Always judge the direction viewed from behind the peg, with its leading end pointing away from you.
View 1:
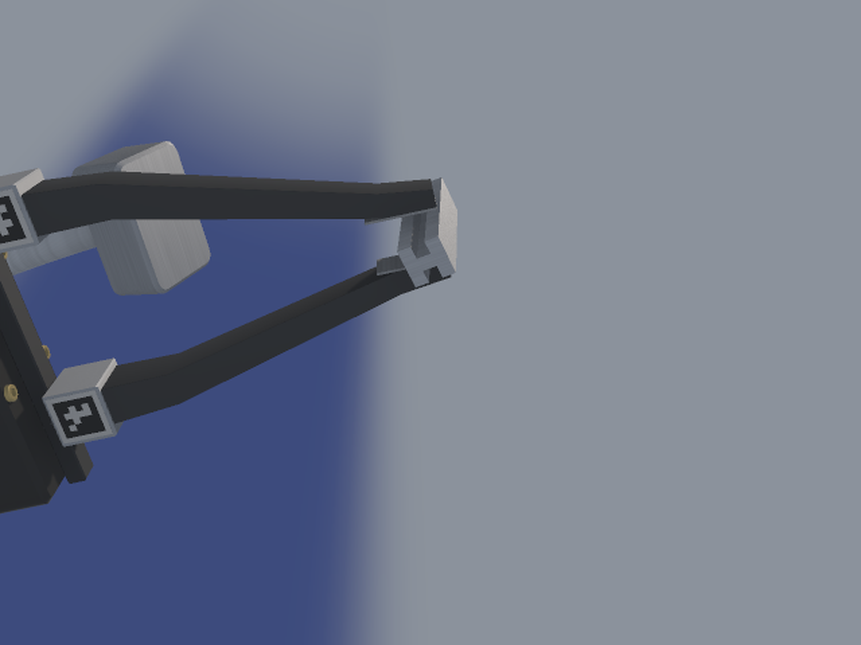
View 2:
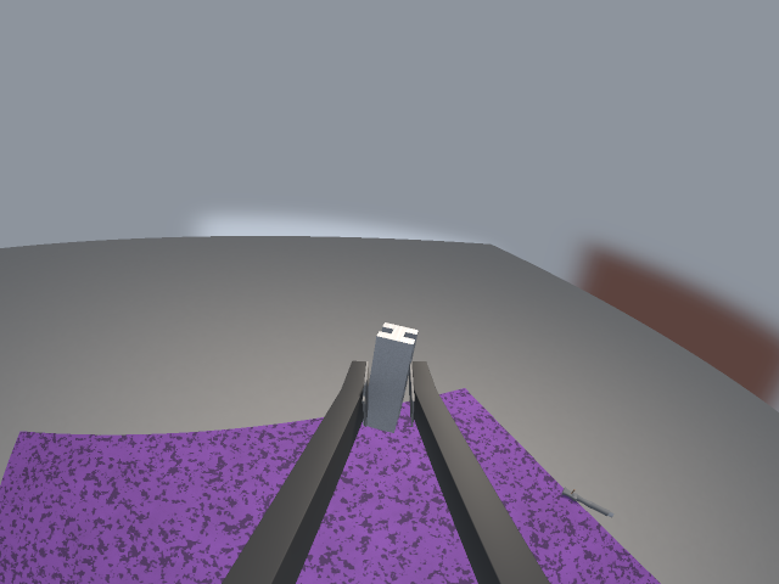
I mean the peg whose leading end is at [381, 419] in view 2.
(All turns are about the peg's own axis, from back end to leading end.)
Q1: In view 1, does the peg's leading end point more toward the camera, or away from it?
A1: toward
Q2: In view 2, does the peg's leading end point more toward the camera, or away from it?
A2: away
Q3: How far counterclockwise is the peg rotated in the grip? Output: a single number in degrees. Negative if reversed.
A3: -12
